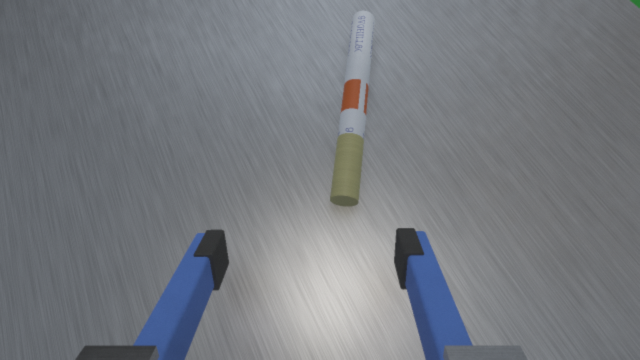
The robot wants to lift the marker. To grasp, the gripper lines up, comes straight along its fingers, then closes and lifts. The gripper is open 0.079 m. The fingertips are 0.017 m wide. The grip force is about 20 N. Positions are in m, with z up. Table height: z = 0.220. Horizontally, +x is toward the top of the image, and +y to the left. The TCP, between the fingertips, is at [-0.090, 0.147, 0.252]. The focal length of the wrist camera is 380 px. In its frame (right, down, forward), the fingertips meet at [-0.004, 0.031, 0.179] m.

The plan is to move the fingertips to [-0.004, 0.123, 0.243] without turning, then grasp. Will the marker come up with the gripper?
No.

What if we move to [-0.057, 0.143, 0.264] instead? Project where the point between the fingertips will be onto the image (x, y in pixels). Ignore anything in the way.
[318, 172]
